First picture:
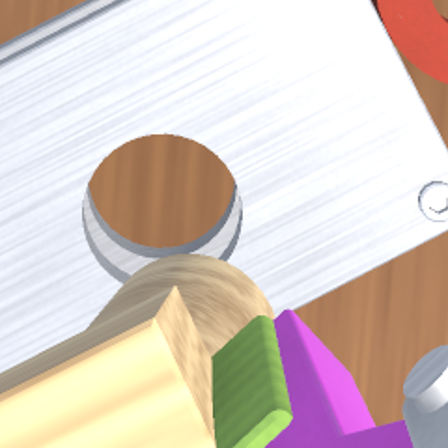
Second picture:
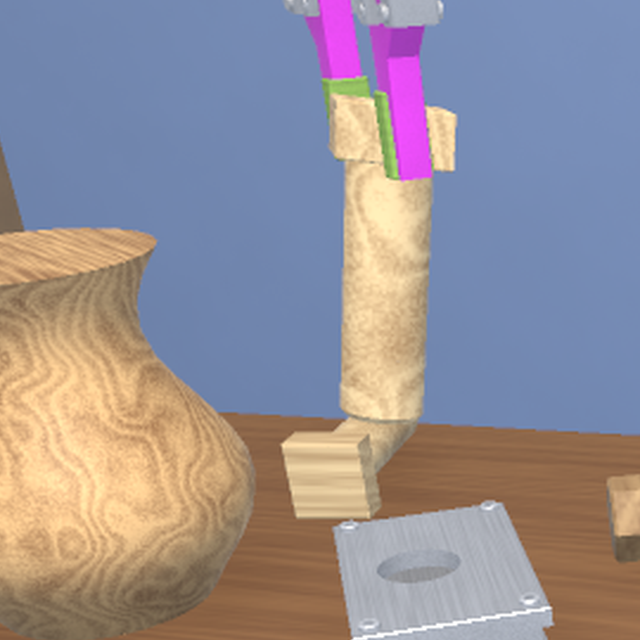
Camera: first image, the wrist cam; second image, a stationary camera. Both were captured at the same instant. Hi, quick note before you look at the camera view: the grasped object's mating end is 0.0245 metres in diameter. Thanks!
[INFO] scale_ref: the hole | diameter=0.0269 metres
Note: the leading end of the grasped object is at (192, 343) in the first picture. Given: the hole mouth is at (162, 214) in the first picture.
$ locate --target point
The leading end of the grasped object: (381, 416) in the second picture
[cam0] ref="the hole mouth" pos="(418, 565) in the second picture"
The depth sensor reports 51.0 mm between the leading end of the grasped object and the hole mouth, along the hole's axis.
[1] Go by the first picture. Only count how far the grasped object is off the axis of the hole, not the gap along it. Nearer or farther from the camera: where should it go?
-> nearer
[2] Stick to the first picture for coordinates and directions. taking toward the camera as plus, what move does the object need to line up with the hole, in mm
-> +3 mm
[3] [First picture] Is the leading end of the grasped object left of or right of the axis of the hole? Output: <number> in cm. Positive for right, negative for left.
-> 0.4
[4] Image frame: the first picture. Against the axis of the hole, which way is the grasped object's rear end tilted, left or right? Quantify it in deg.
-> left, 8 degrees
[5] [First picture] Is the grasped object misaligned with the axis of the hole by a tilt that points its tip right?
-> yes
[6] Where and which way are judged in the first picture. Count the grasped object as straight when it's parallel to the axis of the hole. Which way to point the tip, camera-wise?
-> Toward the camera.
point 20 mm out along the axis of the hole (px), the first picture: (163, 252)
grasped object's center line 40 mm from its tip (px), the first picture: (151, 424)
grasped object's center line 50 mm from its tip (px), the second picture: (387, 245)
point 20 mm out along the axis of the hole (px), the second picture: (409, 507)
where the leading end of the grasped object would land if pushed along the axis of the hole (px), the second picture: (407, 570)
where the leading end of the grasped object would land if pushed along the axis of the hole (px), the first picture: (185, 229)
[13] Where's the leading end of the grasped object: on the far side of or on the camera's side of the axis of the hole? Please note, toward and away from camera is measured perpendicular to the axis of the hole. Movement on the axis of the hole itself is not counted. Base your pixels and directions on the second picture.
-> camera's side
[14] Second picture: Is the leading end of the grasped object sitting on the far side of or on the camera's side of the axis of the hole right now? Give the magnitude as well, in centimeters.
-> camera's side, 0.2 cm
